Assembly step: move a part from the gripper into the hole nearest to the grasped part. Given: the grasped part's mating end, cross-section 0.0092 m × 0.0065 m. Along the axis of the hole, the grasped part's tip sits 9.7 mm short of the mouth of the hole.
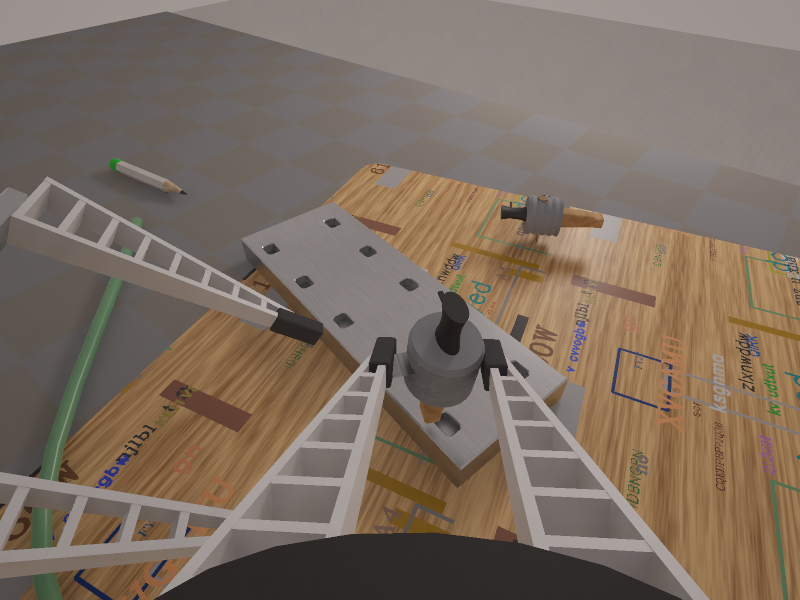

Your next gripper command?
Swing the part's rear end 5° to the left and 3° further from the camera, pivoting on its tip. Turn it 25° anticlockwise, as seen from its rear end. Shift the part 7.5 mm to the right and 2.4 mm further from the camera. Then slide it straight in.
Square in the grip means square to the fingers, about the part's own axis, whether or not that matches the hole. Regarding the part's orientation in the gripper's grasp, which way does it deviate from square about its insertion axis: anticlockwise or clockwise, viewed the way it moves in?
Anticlockwise
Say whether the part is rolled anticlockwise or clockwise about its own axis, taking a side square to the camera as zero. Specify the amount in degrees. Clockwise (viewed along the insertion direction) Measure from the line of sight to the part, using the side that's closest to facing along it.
29° anticlockwise
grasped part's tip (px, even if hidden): (429, 412)
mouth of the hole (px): (447, 423)
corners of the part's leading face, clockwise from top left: (419, 404), (433, 401), (440, 421), (425, 424)
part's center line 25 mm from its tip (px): (438, 377)
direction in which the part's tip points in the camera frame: [-0.08, 0.68, 0.73]
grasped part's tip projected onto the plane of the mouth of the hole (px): (428, 426)
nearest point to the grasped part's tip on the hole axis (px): (448, 410)
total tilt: 6°
